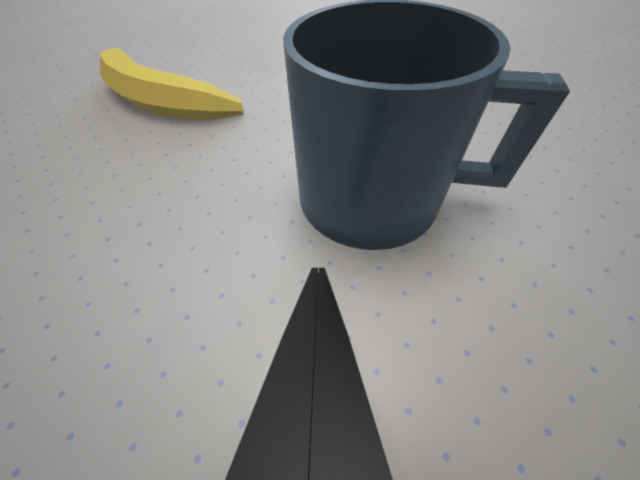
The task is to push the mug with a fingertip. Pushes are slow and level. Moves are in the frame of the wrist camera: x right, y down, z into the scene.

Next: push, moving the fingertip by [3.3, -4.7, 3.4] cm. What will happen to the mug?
It slides along with almost no turn.

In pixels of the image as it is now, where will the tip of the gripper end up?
[376, 189]

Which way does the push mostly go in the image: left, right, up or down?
up
